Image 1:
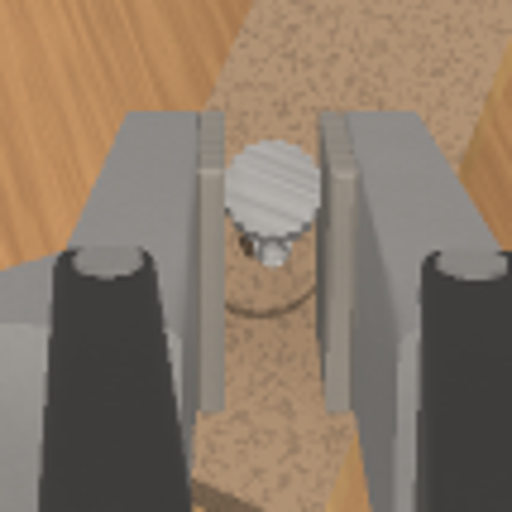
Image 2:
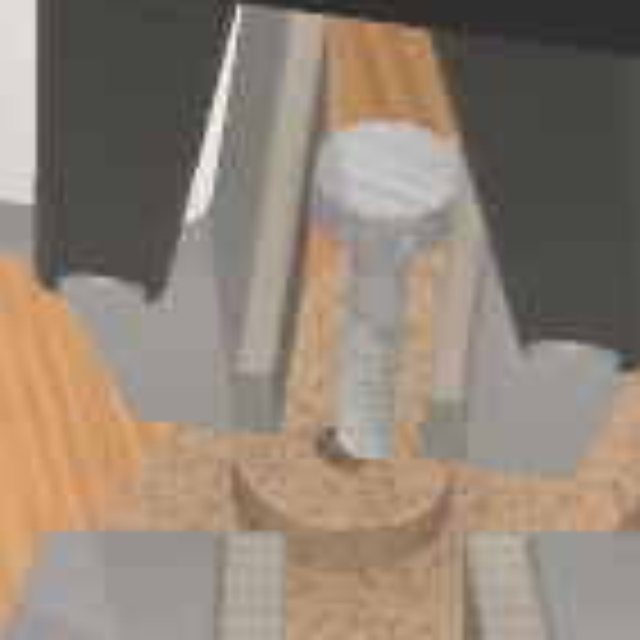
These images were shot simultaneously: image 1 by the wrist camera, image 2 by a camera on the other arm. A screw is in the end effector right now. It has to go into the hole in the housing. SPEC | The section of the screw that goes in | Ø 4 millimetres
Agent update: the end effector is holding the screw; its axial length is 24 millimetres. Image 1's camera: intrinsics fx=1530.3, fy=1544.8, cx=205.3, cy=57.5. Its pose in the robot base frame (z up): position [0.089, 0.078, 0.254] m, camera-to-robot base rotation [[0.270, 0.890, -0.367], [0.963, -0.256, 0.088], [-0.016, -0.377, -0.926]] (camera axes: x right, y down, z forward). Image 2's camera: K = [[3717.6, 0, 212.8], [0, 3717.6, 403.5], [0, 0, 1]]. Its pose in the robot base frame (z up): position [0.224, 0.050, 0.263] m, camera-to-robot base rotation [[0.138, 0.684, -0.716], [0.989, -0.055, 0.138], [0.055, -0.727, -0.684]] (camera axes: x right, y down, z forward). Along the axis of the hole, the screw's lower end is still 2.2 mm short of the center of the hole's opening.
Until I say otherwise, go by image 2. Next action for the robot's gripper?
Move the screw 1.3 mm to the left and 1.6 mm away from the viewer. Then guide it straight in.
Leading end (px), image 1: [273, 250]
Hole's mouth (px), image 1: [260, 241]
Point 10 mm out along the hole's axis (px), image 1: [261, 216]
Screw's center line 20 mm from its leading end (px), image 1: [272, 199]
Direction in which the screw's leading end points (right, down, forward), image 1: [0.04, 0.36, 0.93]
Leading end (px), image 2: [366, 440]
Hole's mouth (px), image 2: [346, 446]
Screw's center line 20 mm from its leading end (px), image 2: [383, 216]
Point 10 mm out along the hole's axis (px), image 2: [358, 337]
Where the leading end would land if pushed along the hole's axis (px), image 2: [363, 464]
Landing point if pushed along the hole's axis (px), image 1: [272, 255]
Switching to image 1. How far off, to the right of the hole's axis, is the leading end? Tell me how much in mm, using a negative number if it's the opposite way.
1.5
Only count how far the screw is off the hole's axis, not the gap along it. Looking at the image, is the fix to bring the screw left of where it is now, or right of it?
The fix is to bring it left.
